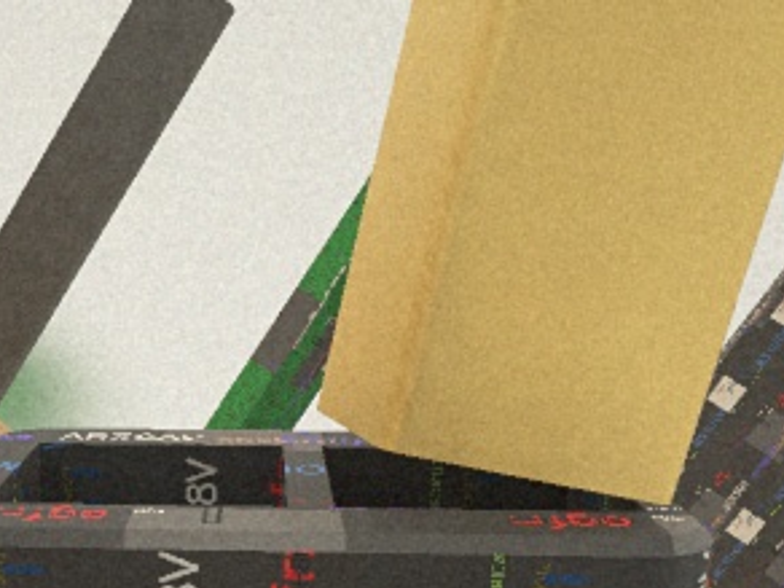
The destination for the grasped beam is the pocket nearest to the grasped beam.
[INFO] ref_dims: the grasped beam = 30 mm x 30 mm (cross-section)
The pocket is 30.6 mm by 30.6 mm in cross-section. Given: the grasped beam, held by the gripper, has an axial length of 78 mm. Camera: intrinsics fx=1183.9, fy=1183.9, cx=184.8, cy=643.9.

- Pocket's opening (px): [465, 475]
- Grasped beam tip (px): [478, 453]
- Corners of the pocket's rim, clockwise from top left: [321, 446], [572, 449], [648, 512], [334, 507]
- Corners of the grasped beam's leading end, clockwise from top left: [312, 407], [553, 455], [678, 507], [380, 449]
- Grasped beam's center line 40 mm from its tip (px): [592, 41]
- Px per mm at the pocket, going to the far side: 2.0
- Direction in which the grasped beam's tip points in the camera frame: [-0.20, 0.94, 0.29]
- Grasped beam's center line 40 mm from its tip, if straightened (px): [515, 27]
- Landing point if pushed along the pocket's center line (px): [475, 488]
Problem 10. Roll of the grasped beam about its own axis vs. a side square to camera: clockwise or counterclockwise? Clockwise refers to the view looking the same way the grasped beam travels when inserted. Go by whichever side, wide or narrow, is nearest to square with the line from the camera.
Counterclockwise
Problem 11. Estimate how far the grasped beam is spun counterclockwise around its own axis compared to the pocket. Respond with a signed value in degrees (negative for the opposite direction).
10
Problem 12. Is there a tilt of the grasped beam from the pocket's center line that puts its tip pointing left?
Yes
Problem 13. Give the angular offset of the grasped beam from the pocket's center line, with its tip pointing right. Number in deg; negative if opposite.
-10
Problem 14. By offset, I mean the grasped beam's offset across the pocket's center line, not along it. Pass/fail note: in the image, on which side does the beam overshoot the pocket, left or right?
Right
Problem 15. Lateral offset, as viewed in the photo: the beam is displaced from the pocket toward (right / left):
Right
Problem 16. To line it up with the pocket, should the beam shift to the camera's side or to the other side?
the other side
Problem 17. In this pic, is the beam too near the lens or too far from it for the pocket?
Too near
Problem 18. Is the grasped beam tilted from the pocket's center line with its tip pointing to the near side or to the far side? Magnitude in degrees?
Near side, 6°
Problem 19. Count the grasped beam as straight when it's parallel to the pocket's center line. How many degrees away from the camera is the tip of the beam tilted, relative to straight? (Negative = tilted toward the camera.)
-6°
